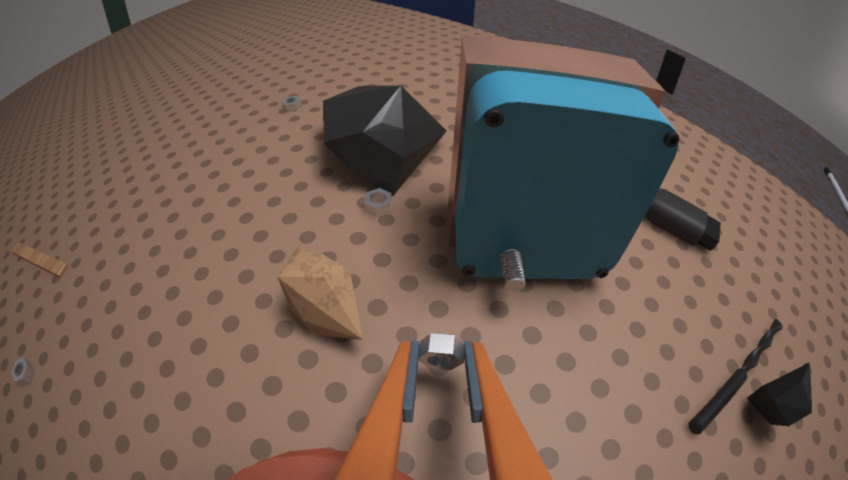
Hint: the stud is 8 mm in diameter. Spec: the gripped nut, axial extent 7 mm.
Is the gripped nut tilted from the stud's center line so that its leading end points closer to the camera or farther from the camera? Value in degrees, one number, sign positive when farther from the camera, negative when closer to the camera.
1

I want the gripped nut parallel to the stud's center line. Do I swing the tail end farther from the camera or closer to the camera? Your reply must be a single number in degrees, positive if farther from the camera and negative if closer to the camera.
1

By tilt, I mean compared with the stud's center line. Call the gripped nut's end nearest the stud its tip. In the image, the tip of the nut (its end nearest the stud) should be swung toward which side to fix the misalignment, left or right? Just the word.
left

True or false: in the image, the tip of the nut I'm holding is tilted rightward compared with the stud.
True

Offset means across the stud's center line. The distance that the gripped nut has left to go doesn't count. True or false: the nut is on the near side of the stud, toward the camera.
True

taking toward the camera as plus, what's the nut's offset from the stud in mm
+5.1 mm

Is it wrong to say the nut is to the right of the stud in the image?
Yes

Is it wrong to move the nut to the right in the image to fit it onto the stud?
No
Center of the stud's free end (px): [515, 285]
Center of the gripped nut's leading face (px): [442, 342]
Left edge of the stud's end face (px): [504, 286]
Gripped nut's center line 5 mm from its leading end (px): [440, 356]
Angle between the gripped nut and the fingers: 35°
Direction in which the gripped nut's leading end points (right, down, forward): [0.11, -0.73, 0.67]
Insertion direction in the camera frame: [0.03, -0.74, 0.67]
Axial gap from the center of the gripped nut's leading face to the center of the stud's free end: 23.8 mm
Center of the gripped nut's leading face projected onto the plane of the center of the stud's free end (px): [442, 283]
